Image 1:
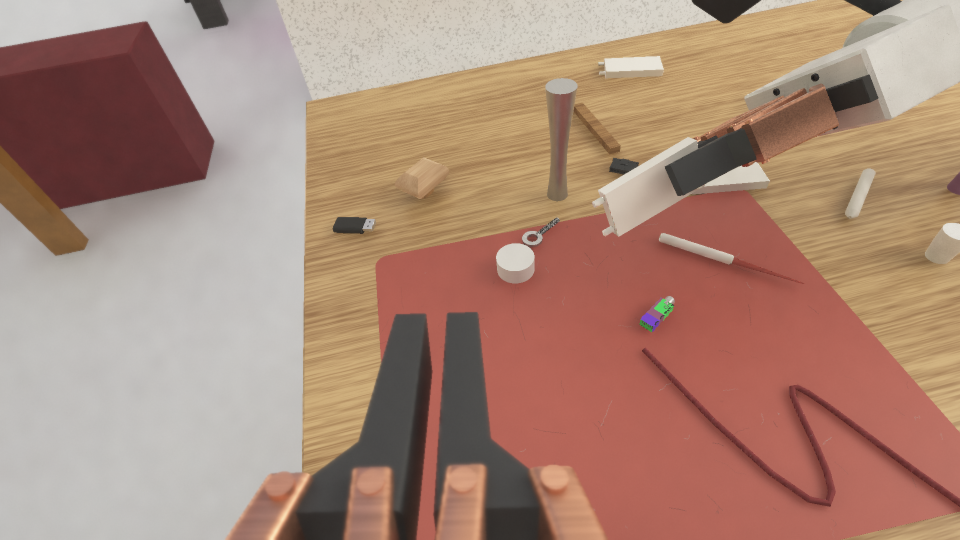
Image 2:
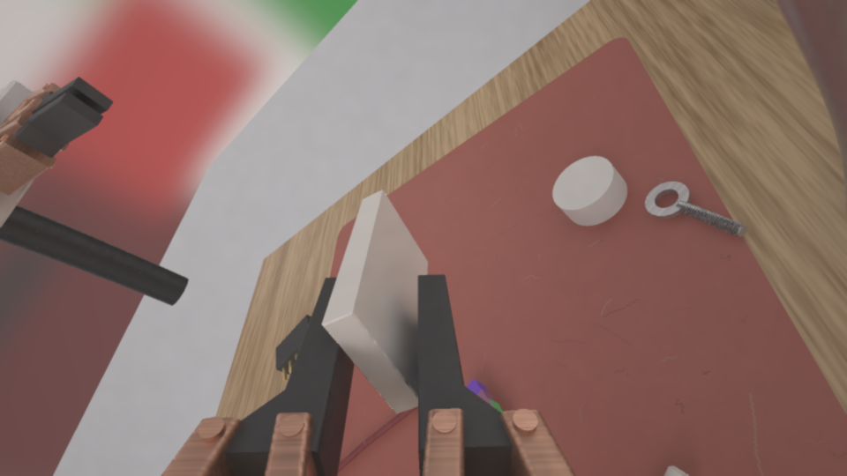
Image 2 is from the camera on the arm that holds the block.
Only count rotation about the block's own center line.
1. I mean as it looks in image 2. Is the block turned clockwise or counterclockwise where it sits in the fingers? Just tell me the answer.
Counterclockwise
